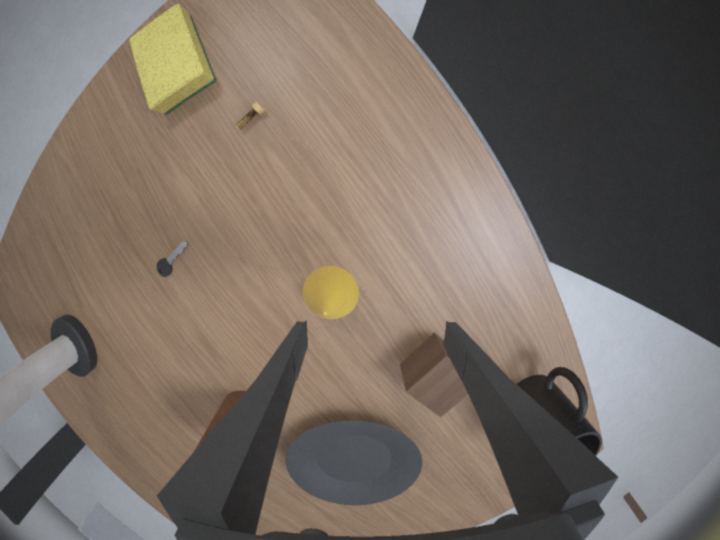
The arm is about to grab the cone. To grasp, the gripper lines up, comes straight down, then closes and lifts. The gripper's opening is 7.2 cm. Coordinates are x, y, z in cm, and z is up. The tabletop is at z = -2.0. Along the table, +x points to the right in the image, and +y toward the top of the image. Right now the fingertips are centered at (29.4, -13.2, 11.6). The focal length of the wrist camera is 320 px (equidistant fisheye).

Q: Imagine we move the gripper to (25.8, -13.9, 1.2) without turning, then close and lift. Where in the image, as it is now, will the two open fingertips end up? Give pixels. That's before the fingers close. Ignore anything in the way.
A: (284, 286) and (370, 288)

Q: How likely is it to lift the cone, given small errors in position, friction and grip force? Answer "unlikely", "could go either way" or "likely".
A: unlikely

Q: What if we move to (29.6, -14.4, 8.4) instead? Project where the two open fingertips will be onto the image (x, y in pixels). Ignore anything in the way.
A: (319, 328) and (434, 328)

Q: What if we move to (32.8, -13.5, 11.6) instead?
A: (373, 338) and (502, 335)

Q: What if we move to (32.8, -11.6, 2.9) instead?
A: (368, 264) and (460, 265)

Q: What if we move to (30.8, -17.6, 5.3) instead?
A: (342, 350) and (437, 349)

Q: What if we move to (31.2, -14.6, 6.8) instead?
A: (346, 321) and (451, 321)

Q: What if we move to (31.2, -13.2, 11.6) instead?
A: (341, 333) and (475, 332)

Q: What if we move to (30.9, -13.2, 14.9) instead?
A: (331, 366) and (493, 362)

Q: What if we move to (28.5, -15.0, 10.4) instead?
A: (296, 351) and (420, 352)
